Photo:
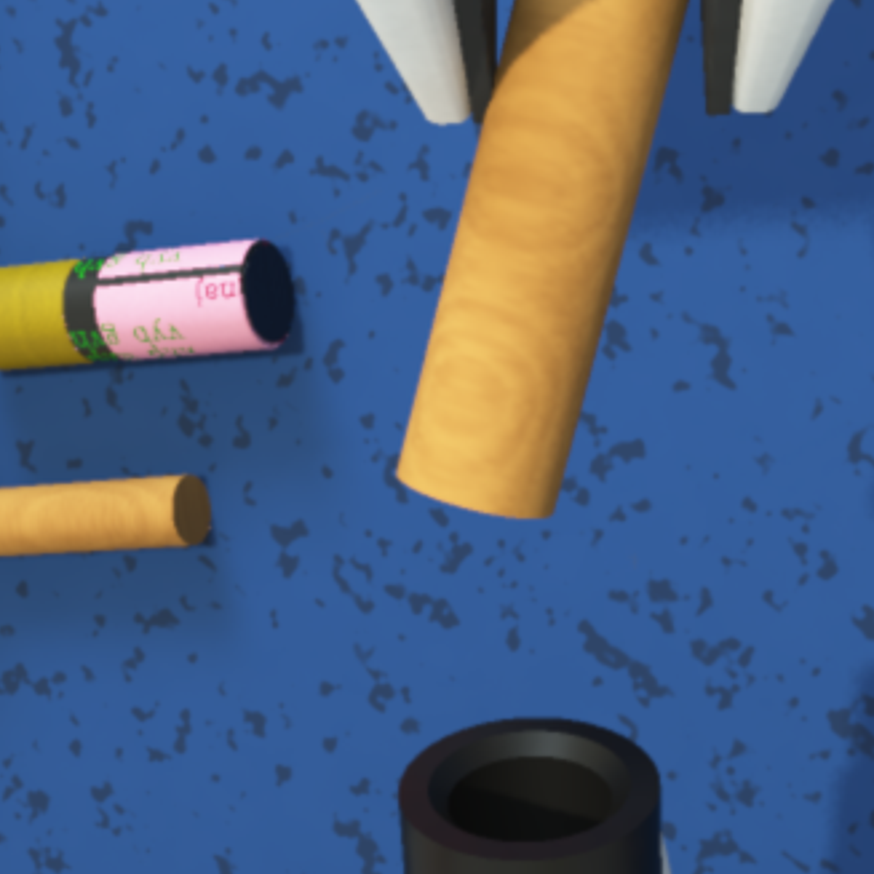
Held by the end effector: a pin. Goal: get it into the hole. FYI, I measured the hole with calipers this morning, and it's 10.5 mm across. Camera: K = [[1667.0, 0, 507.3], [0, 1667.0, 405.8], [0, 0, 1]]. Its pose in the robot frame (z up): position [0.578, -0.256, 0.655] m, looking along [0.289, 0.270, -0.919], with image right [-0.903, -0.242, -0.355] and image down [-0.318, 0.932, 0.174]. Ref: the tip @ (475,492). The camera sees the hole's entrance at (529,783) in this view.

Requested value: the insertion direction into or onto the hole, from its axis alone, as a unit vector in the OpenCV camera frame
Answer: [0.04, 0.94, 0.33]
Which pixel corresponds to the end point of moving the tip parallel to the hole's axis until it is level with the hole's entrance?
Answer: (490,765)
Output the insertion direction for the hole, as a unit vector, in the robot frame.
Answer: [-0.25, 0.96, -0.16]
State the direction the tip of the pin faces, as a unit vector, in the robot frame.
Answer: [-0.04, 0.99, 0.11]
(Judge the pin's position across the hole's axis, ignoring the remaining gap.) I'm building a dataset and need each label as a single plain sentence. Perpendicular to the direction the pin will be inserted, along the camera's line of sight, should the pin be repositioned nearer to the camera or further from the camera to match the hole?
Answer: It should be repositioned nearer to the camera.
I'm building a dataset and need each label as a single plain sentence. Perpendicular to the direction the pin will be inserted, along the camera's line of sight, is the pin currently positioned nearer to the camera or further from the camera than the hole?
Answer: It is positioned further from the camera.
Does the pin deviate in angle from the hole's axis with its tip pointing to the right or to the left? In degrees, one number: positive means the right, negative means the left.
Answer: -17
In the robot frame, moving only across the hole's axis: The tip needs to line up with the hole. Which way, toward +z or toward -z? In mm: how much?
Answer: +z, 1.3 mm
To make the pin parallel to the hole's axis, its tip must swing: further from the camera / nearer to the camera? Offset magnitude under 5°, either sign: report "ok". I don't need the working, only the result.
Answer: further
